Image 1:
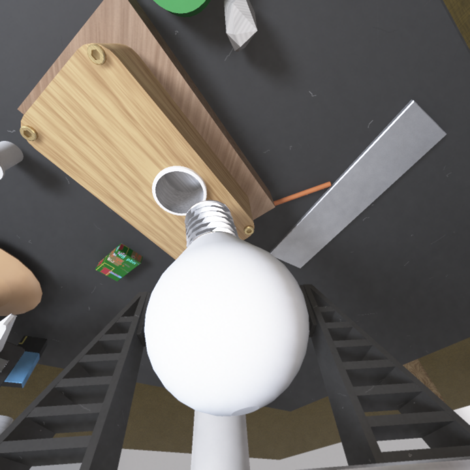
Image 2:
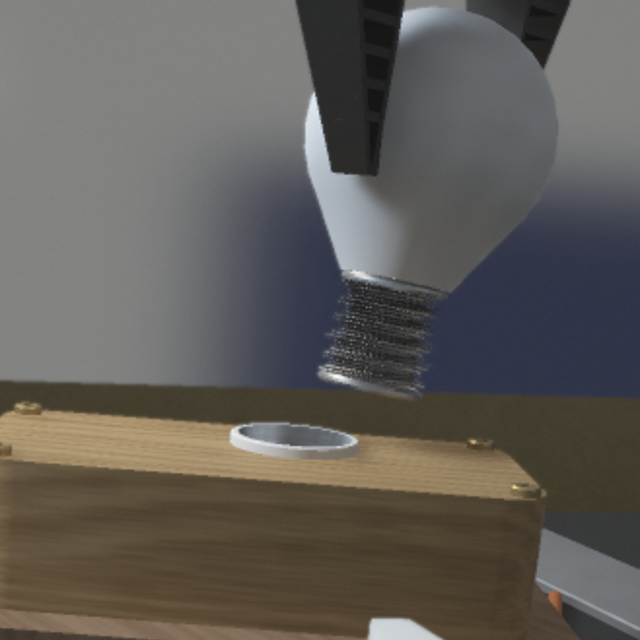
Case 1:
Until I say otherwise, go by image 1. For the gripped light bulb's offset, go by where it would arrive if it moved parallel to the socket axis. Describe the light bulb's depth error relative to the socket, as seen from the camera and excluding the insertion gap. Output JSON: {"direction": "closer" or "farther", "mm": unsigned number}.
{"direction": "farther", "mm": 6.0}
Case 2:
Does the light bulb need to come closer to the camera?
Yes.
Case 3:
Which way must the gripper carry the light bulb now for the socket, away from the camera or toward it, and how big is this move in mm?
Toward the camera, 6.0 mm.
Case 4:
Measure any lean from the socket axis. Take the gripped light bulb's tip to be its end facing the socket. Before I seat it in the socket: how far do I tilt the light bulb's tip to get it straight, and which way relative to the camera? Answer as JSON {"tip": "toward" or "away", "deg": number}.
{"tip": "away", "deg": 2}
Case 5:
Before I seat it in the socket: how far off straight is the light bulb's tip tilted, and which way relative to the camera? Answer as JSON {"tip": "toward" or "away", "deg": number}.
{"tip": "toward", "deg": 2}
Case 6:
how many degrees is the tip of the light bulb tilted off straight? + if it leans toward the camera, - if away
+2°
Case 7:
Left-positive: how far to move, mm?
17.2 mm
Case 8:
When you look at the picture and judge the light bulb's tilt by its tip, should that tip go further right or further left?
The tip should go further right.
